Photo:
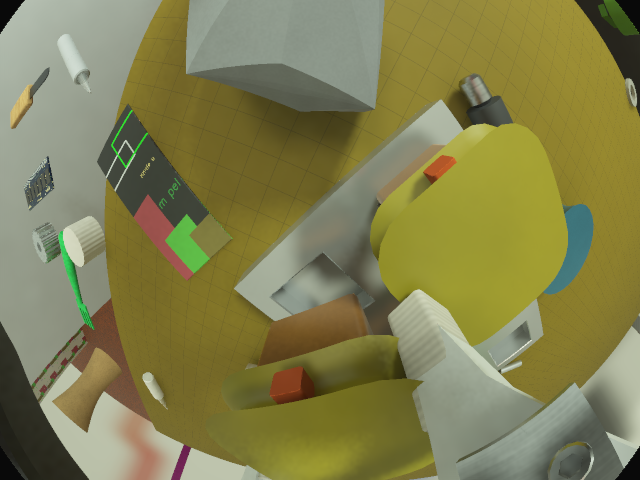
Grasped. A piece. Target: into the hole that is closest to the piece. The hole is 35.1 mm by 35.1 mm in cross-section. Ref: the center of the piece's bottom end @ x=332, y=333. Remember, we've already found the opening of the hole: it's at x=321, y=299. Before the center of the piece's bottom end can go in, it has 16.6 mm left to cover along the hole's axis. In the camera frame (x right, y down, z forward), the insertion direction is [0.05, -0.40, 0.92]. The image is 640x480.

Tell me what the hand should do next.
Swing the piece's tail end 2° left and 10° farther from the camera, pivoting on its tip. Turn it 20° counterclockwise, as seen from its tail end. Shift the piece 5 mm left and 5 mm closer to the camera. Then guide it straight in.
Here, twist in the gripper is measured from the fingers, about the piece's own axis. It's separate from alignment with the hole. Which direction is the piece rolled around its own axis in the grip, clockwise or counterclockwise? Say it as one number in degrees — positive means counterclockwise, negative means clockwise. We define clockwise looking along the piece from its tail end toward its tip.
-30
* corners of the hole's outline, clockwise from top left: x=270, y=296, x=322, y=253, x=373, y=300, x=321, y=335
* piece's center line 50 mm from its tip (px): x=338, y=435
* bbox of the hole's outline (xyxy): [270, 253, 373, 335]
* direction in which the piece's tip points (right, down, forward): [0.01, -0.24, 0.97]
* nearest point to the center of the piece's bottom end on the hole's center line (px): x=320, y=323
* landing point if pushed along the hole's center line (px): x=332, y=308
